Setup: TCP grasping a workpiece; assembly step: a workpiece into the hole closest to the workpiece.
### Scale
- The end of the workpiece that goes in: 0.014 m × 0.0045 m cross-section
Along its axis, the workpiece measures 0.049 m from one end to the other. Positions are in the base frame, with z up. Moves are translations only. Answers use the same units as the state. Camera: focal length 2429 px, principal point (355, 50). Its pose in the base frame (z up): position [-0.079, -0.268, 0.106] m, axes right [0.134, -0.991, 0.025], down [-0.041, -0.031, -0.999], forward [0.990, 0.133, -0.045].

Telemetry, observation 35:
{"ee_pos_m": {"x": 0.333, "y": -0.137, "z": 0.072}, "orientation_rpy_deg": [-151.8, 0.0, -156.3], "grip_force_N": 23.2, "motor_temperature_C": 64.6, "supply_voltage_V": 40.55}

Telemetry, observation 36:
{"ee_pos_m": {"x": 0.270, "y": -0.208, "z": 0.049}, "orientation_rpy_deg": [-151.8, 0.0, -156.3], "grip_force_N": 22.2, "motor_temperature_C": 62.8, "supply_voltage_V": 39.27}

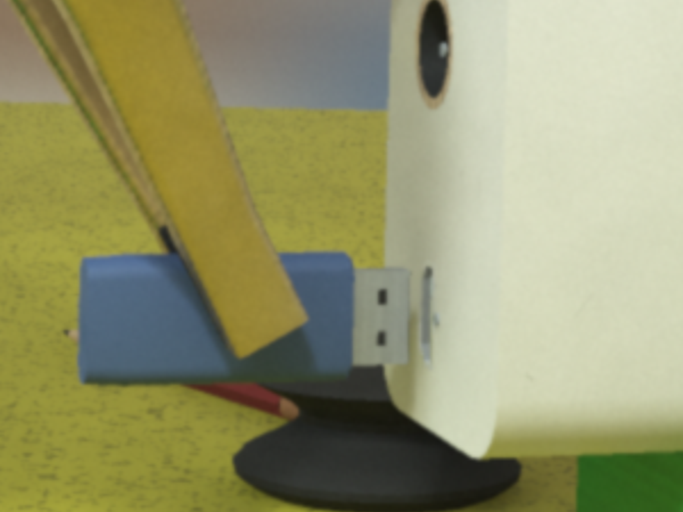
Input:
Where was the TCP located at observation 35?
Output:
{"x": 0.333, "y": -0.137, "z": 0.072}
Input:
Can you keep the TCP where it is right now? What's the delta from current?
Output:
{"x": 0.000, "y": 0.000, "z": 0.000}
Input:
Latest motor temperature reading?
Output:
62.8 C
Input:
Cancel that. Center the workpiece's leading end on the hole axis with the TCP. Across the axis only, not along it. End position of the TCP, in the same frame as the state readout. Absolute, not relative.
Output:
{"x": 0.270, "y": -0.208, "z": 0.049}
